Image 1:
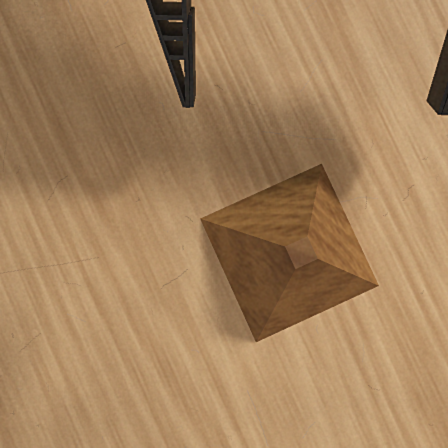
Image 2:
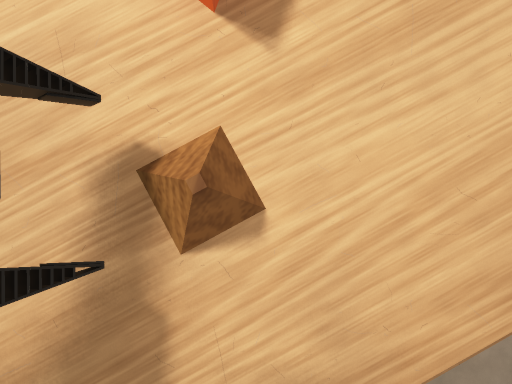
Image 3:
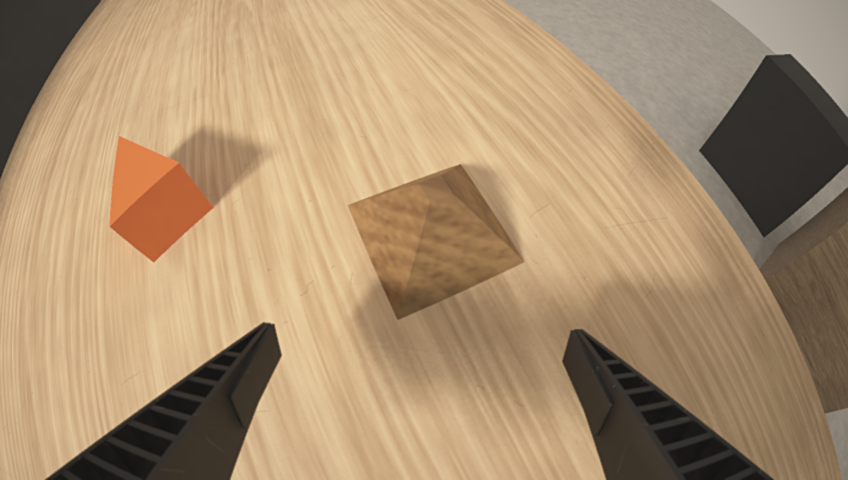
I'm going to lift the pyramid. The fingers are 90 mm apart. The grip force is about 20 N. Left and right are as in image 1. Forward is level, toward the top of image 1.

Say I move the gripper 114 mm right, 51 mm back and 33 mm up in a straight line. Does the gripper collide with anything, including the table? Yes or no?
No
